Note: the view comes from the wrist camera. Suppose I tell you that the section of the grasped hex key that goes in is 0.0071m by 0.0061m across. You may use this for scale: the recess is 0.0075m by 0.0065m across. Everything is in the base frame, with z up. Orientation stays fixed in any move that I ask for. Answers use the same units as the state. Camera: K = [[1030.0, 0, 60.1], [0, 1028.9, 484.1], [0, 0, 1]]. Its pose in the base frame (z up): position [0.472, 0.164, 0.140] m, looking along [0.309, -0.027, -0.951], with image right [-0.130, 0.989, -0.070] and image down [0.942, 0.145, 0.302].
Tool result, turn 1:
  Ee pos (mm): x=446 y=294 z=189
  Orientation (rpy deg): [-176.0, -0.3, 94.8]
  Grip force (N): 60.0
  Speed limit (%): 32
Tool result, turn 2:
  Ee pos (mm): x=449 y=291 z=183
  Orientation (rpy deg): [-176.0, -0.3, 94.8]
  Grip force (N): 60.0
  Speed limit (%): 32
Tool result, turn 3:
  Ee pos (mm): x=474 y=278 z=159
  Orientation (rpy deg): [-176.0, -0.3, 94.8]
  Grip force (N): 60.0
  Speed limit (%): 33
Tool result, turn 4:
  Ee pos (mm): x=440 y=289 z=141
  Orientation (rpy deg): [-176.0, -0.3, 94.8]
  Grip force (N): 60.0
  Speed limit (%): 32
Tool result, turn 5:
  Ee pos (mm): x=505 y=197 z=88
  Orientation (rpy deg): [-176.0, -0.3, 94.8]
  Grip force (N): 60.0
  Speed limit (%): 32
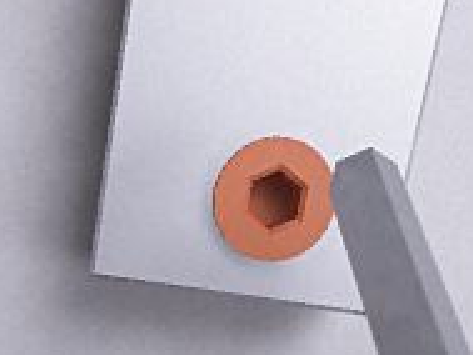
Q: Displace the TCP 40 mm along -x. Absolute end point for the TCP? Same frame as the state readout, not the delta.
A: x=465 y=197 z=88
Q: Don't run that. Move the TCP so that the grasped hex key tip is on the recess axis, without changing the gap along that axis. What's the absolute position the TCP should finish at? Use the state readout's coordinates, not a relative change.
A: x=509 y=192 z=88
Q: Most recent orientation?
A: [-176.0, -0.3, 94.8]
